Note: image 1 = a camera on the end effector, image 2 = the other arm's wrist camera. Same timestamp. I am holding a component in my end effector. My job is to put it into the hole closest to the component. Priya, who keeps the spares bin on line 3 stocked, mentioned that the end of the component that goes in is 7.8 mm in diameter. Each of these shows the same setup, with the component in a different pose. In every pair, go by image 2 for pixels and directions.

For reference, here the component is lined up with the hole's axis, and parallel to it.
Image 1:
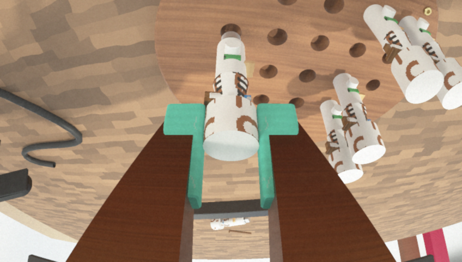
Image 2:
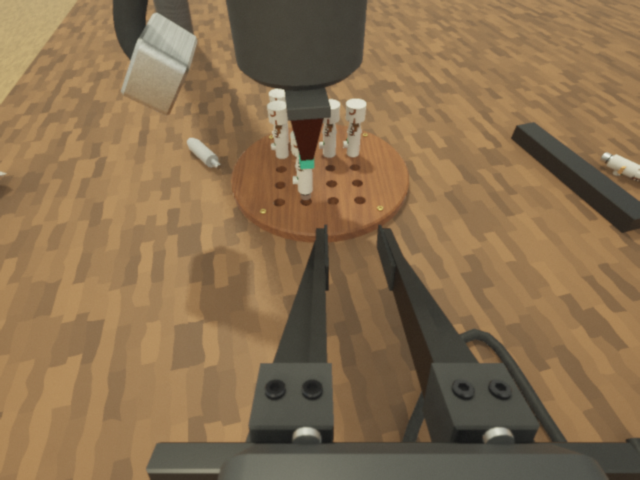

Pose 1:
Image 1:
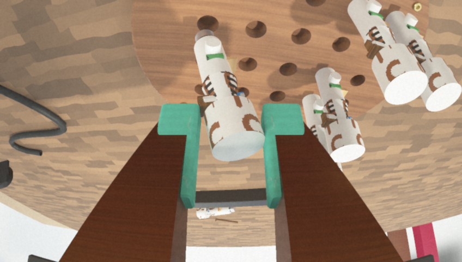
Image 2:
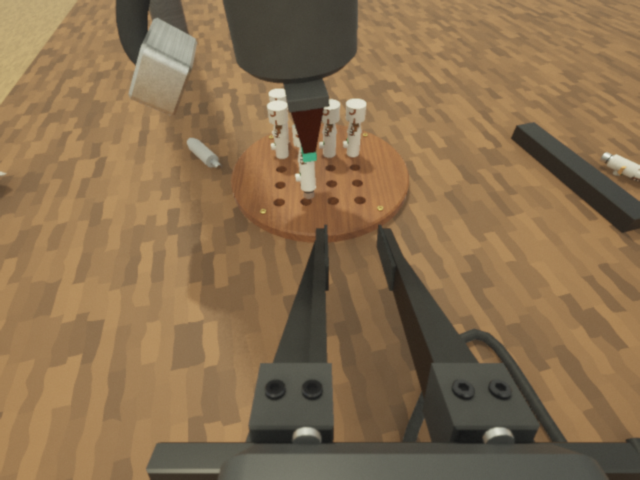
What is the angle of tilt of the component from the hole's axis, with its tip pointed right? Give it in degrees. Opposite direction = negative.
1.5

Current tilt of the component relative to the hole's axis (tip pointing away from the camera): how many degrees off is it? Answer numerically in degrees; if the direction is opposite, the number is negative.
-14.3

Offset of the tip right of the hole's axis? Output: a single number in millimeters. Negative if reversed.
2

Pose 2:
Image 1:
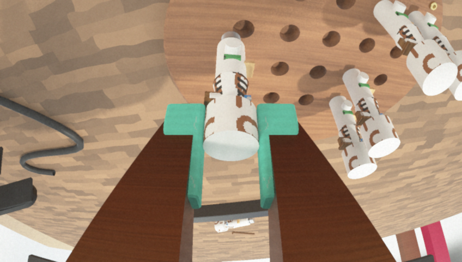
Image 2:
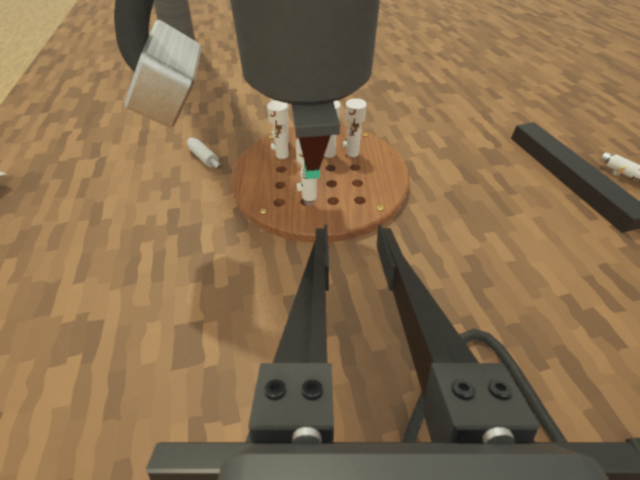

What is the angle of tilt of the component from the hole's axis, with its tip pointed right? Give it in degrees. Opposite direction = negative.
-0.5

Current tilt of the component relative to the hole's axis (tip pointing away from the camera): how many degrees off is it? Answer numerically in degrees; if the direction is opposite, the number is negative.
2.6

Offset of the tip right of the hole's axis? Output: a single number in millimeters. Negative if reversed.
3

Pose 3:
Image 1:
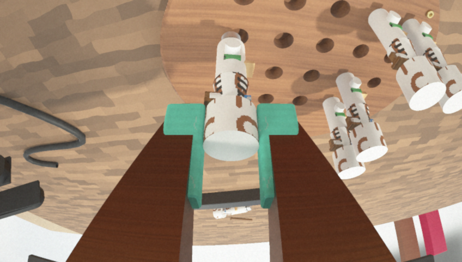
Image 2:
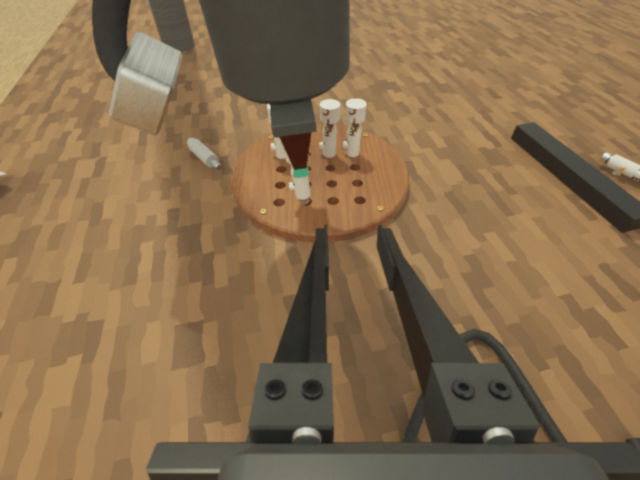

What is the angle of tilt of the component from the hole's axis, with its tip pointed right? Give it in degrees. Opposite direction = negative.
3.6

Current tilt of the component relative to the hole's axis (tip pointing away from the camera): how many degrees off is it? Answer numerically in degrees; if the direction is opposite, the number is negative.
2.5

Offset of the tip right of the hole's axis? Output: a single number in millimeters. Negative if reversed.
-2

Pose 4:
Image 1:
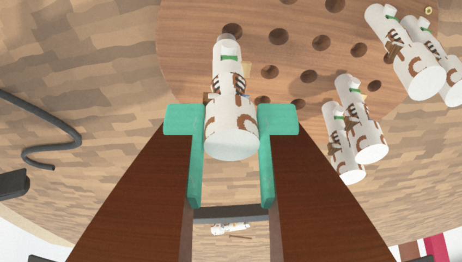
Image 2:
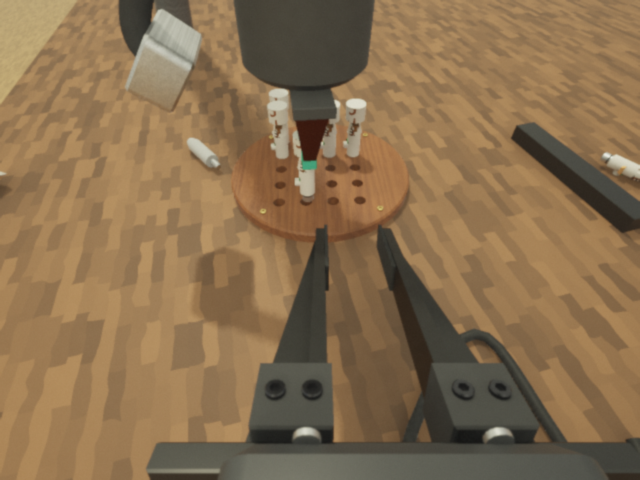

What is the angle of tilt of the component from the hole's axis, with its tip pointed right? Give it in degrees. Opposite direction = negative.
0.1

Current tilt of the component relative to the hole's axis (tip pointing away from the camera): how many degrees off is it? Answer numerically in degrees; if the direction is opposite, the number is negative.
-2.4

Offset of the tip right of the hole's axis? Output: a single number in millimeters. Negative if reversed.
1
